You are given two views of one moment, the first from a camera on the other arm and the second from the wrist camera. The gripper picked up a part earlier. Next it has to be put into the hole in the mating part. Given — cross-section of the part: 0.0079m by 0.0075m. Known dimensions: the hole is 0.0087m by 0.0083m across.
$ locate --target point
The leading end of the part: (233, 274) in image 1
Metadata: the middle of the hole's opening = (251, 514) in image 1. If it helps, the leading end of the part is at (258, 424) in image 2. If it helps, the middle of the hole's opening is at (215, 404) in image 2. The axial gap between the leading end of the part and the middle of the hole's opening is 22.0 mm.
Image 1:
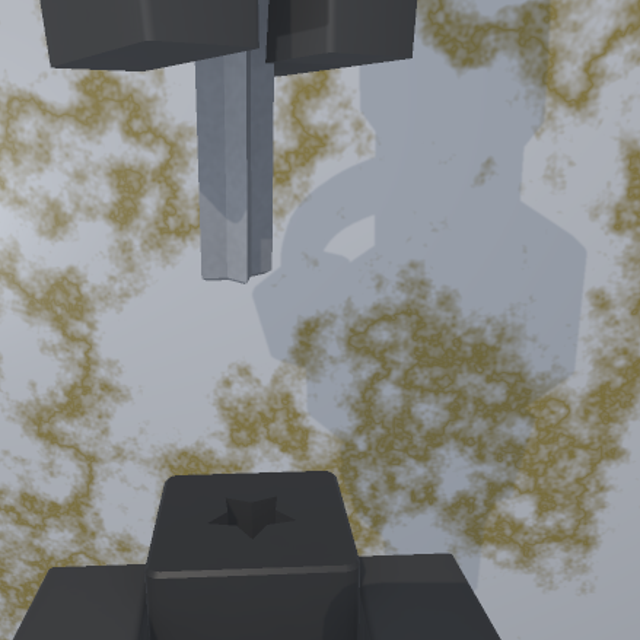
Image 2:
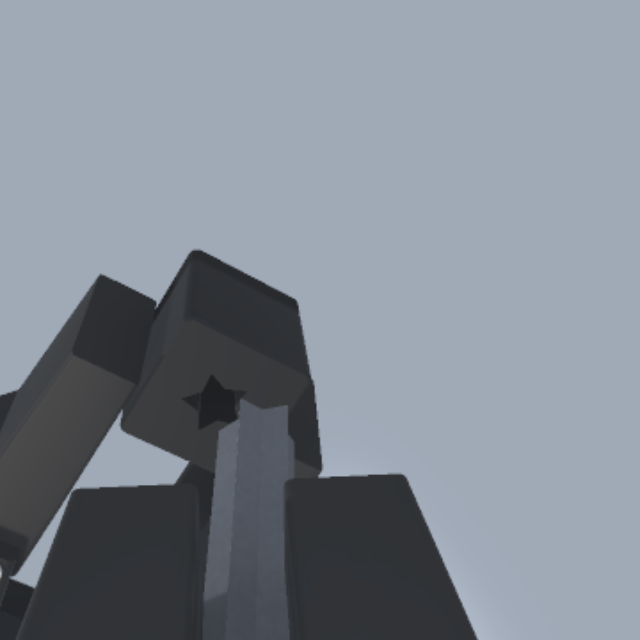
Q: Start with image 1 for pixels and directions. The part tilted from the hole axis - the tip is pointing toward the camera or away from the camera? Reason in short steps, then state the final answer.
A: If it were straight, the part would be seen about 80° from end-on
It's seen about 71° from end-on
Its tail end leans 80 - 71 = 9° toward the camera, so its tip points away from the camera
So: Away

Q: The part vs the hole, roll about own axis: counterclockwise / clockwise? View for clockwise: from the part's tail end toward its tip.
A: Counterclockwise

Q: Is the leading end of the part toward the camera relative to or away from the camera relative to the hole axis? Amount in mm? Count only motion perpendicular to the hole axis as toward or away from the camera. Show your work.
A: Image 1: tip at (233, 274), hole at (251, 514)
Image 2: tip at (258, 424), hole at (215, 404)
Let g be the gap along the axis, d the offset away from image 1's camera, and s the offset to the right in image 1
s ≈ -1.2 mm
In image 1 it looks 25.0 mm out along the axis: 0.87 g + 0.49 d = 25.0
In image 2 it looks 2.0 mm out along the axis: 0.52 g - 0.75 d + 0.4 s = 2.0
Solving: g = 22.0 mm, d = 12.0 mm
So: Away, 12.0 mm
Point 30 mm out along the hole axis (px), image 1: (244, 208)
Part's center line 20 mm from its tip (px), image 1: (230, 76)
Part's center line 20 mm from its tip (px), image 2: (253, 583)
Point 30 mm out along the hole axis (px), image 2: (212, 565)
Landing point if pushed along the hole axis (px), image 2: (252, 328)
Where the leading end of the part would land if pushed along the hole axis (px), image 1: (238, 463)

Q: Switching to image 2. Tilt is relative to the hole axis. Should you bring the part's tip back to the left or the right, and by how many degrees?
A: The left, 3°

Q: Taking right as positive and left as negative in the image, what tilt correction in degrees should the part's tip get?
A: -3°
